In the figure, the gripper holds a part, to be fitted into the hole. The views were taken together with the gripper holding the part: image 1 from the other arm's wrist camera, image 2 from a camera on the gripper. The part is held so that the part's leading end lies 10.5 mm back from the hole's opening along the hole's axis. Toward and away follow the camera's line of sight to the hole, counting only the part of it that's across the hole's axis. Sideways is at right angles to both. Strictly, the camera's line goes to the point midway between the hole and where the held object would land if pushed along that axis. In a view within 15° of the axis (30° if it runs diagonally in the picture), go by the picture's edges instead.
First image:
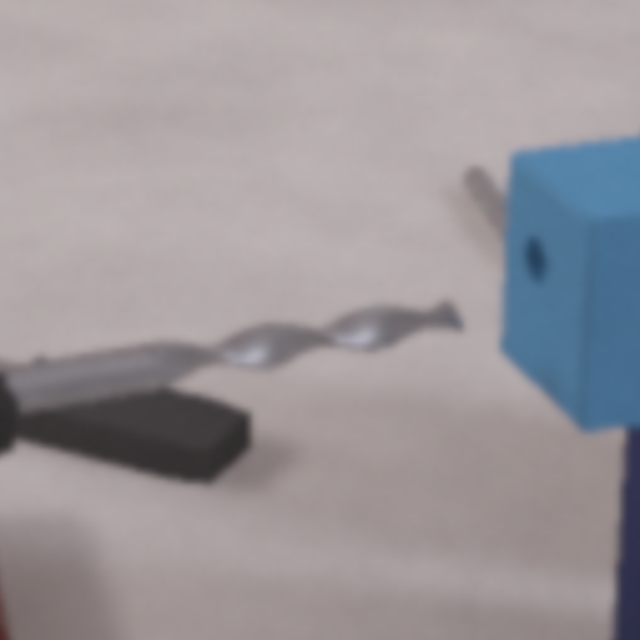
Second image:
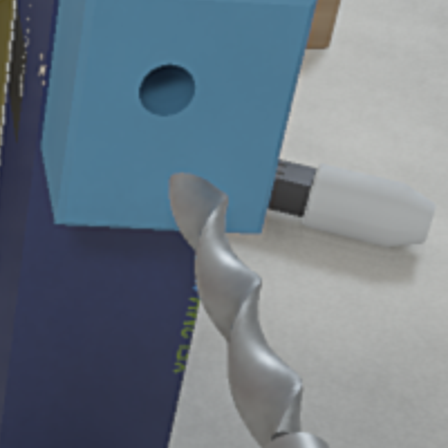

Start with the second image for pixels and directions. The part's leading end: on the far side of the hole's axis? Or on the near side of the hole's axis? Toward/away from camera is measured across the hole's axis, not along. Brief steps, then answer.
The second image: leading end at (194, 187), hole at (167, 90)
The first image: leading end at (455, 315), hole at (535, 260)
Let g be the gap along the axis, d the offset away from the second image's camera, and s the offset to the right in the second image
s ≈ -0.9 mm
In the second image it looks 9.0 mm out along the axis: 0.45 g + 0.89 d + 0.01 s = 9.0
In the first image it looks 9.8 mm out along the axis: 0.91 g - 0.02 d - 0.42 s = 9.8
Solving: g = 10.5 mm, d = 4.8 mm
So: Far side
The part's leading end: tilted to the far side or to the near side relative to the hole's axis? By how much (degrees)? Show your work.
If it were straight, the part would be seen about 31° from end-on
It's seen about 32° from end-on
Its tail end leans 32 - 31 = 1° to the far side, so its leading end points to the near side
So: Near side, 1 degree
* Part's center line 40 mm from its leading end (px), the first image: (115, 371)
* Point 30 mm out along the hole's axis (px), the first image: (288, 294)
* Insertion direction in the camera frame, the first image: [0.94, -0.09, 0.32]
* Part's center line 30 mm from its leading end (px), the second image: (271, 400)
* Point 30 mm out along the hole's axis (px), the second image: (233, 257)
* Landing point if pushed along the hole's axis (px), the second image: (174, 135)
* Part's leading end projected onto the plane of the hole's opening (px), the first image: (539, 303)
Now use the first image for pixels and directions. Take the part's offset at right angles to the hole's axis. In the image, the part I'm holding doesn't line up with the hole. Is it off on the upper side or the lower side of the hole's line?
lower
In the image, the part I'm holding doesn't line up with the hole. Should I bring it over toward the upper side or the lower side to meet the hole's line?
upper
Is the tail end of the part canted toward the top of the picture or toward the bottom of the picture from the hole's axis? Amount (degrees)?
Down, 1 degree
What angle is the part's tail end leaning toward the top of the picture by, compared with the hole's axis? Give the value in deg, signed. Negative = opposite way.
-1
